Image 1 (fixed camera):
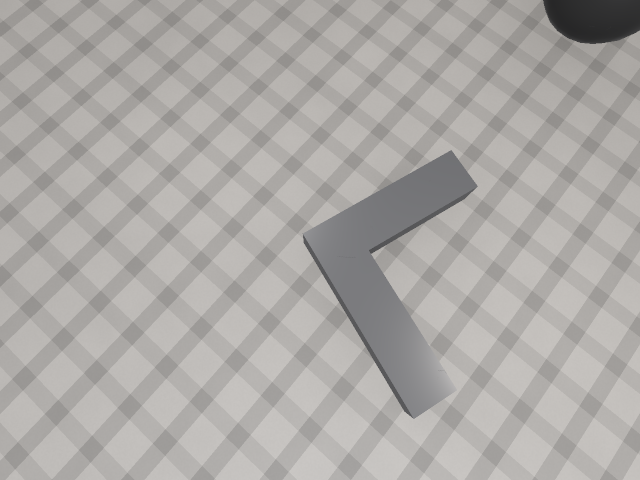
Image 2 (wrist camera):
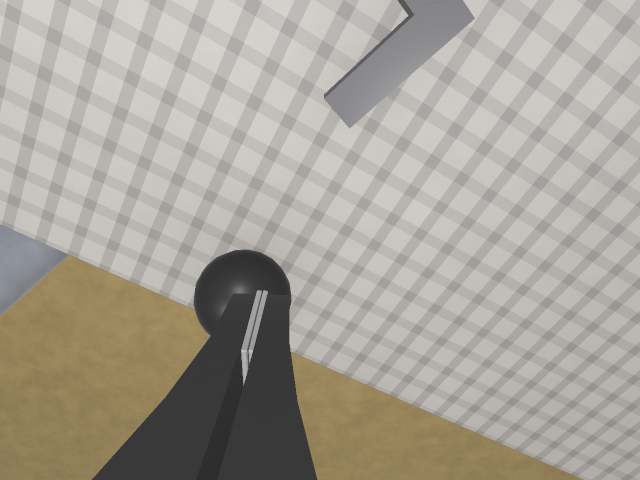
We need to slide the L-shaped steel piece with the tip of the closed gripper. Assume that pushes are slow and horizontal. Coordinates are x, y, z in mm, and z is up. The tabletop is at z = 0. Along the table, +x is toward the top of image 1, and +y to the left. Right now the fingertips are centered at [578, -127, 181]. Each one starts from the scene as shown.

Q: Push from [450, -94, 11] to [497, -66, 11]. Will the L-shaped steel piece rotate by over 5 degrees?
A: Yes.

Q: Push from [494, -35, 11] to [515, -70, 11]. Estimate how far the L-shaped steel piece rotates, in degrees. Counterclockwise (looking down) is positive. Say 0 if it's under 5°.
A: 12

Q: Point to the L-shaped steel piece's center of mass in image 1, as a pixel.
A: [387, 265]

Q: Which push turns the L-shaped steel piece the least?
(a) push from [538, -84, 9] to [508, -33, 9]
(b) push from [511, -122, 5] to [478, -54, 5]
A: (a)

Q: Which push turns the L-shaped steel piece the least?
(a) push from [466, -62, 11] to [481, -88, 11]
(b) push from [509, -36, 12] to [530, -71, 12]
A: (b)

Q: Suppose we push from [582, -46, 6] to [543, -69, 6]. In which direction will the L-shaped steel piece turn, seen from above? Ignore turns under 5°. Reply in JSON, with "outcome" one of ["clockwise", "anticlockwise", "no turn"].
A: {"outcome": "no turn"}
